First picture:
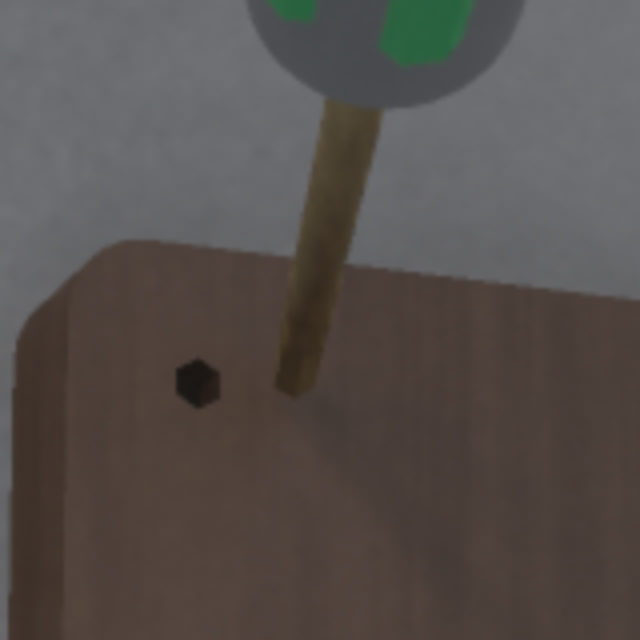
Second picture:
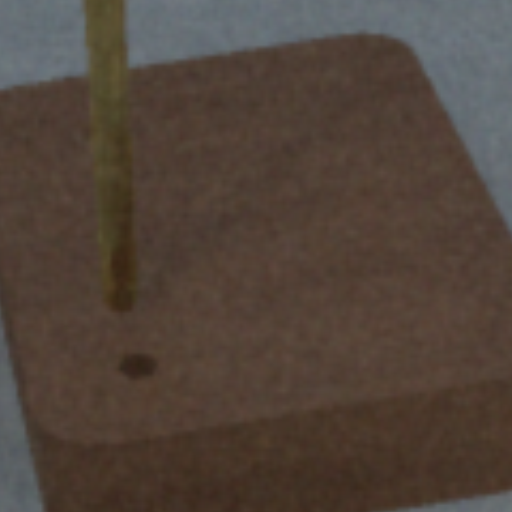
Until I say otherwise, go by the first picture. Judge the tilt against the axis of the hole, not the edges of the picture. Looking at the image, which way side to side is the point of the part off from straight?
Right

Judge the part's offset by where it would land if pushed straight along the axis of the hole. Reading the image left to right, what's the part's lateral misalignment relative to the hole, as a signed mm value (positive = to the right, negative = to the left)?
+6.0 mm

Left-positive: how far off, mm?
-6.0 mm
